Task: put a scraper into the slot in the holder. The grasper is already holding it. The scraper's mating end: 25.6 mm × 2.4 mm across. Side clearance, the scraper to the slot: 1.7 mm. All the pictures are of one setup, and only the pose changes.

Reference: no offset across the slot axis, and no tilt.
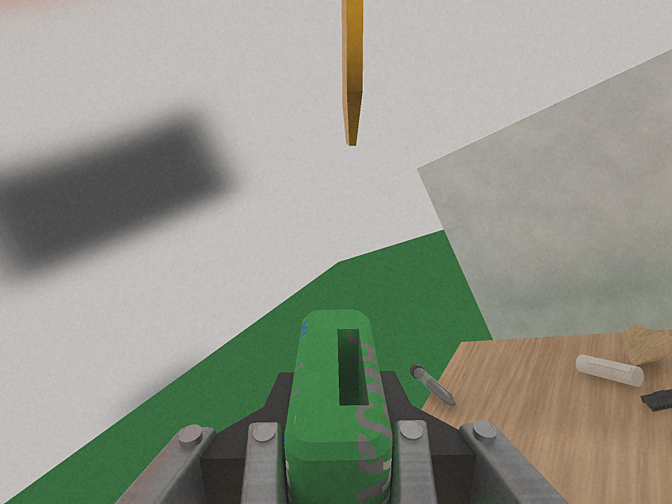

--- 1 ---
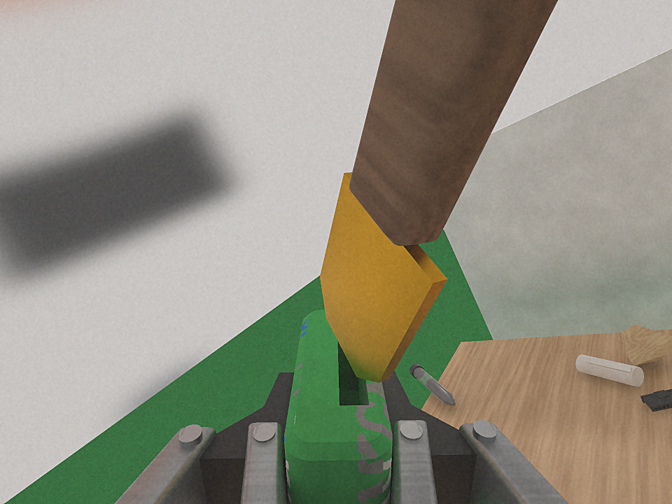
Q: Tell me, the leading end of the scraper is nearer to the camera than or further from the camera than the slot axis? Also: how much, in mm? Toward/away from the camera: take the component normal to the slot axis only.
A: 6.7 mm nearer
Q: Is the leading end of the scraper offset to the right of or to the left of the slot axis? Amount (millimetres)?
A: 1.7 mm left
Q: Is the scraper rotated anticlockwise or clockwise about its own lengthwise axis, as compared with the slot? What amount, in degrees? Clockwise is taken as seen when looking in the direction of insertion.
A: 27 deg anticlockwise
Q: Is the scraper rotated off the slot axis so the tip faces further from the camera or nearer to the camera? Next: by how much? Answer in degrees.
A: 24 deg further
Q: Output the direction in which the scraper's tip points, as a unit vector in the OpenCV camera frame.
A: [-0.19, 0.73, 0.66]
